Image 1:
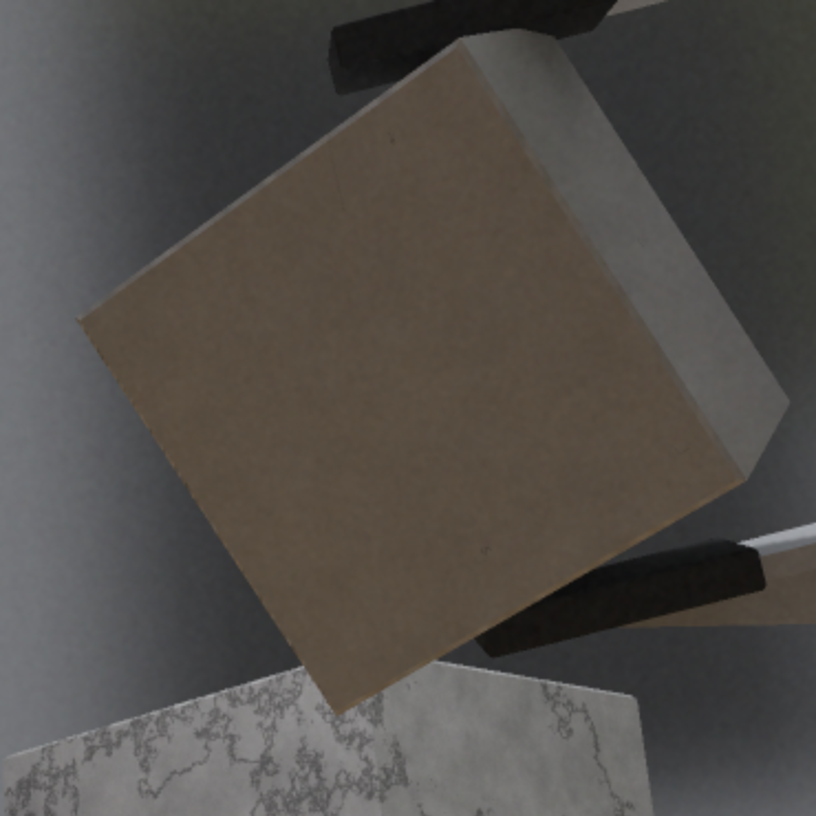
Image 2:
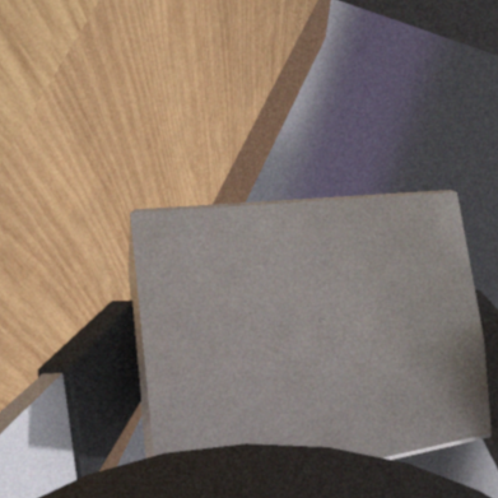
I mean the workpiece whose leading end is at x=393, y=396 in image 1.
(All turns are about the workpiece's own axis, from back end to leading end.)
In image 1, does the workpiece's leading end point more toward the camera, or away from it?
Toward
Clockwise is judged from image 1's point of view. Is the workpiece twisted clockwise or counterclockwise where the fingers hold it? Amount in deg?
Counterclockwise, 18 deg
